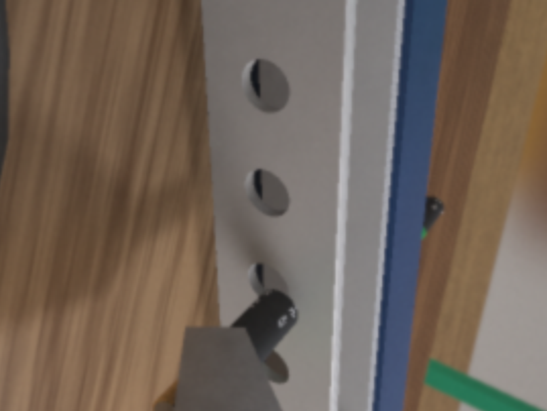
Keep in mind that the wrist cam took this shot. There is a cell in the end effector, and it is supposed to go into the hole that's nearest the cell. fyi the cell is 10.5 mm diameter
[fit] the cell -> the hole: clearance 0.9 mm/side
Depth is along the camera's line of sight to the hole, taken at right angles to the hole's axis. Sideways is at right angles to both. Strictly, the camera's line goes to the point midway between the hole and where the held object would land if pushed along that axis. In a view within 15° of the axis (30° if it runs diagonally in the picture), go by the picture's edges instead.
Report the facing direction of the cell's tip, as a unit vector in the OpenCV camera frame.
[0.62, -0.30, 0.73]

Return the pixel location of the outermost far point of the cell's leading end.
[269, 317]

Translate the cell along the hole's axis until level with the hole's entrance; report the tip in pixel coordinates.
[285, 301]

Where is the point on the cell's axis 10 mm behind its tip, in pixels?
[259, 329]

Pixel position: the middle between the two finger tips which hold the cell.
[213, 360]

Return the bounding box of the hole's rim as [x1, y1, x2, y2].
[248, 263, 289, 306]

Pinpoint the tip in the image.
[279, 307]

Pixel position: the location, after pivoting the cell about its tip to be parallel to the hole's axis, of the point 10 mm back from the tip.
[256, 331]

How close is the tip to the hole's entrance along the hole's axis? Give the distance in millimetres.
2.8 mm
